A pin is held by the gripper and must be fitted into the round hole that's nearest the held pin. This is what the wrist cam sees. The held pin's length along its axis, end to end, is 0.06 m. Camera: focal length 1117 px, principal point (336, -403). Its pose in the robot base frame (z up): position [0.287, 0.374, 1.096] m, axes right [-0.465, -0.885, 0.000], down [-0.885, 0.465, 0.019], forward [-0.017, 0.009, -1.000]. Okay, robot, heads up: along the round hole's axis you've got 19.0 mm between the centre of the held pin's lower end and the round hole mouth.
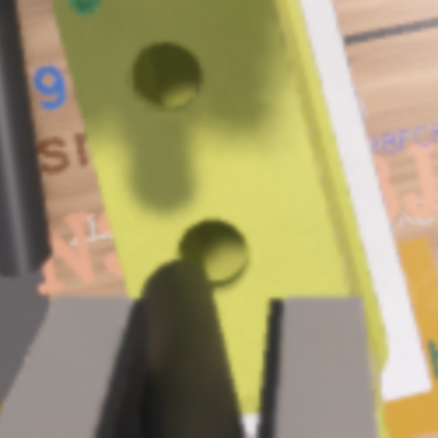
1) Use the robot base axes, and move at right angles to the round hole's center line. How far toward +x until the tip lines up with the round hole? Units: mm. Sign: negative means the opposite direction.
-6.2
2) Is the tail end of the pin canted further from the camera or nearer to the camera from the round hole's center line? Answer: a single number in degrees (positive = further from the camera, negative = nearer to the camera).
-20
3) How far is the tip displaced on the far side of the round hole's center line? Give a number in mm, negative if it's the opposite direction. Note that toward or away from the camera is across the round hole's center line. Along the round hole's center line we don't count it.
-5.0
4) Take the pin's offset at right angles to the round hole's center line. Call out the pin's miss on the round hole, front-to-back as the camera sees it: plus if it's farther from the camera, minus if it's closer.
-5.0 mm
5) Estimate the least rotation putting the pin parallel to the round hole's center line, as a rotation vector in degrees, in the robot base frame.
[-17, -11, 0]
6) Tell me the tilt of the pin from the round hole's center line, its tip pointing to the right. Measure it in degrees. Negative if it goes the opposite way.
-6
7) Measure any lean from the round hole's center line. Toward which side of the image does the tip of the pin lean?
Left
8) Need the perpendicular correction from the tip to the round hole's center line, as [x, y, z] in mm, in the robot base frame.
[-6.2, 0.3, 0.0]
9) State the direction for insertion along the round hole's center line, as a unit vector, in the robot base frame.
[0.00, 0.00, -1.00]
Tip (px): (176, 301)
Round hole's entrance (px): (212, 256)
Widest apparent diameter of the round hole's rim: 71 px
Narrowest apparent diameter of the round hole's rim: 69 px
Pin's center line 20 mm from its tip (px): (182, 352)
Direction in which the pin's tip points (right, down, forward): [-0.17, 0.29, 0.94]
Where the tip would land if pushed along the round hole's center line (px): (194, 218)
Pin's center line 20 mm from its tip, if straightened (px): (151, 413)
